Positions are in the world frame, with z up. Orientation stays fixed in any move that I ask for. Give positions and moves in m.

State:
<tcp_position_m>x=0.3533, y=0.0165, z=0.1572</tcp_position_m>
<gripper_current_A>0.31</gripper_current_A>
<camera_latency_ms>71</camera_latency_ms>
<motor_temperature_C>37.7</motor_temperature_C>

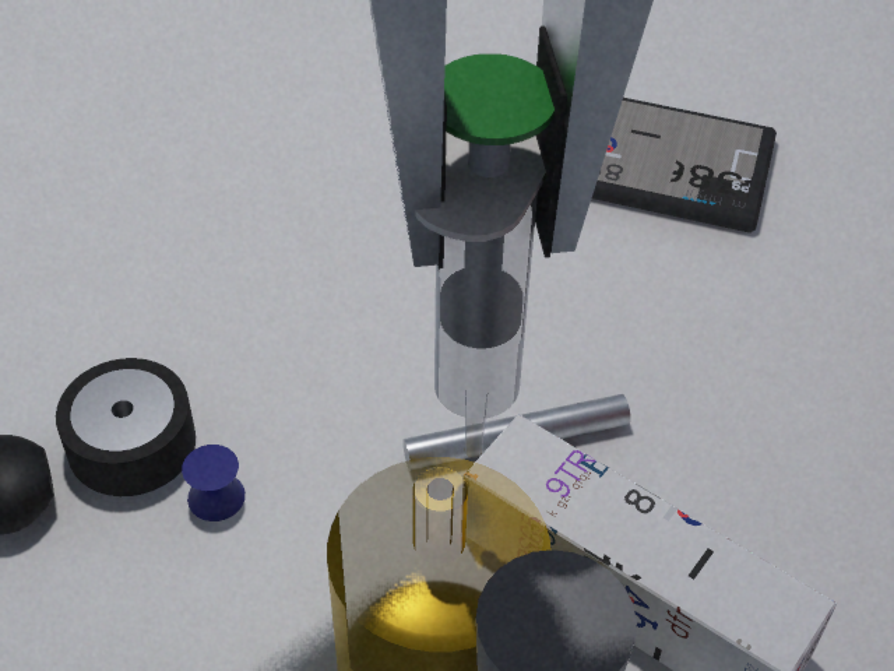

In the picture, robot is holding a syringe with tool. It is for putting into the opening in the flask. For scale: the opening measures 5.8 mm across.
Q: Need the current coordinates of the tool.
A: x=0.3533, y=0.0165, z=0.1572
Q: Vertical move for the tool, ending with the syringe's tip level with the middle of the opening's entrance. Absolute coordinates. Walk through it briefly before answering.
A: Now at x=0.3533, y=0.0165, z=0.1572
Move by x=0.0000, y=0.0000, z=-0.0043
x: 0.3533 + 0.0000 = 0.3533
y: 0.0165 + 0.0000 = 0.0165
z: 0.1572 - 0.0043 = 0.1529
Final answer: x=0.3533, y=0.0165, z=0.1529
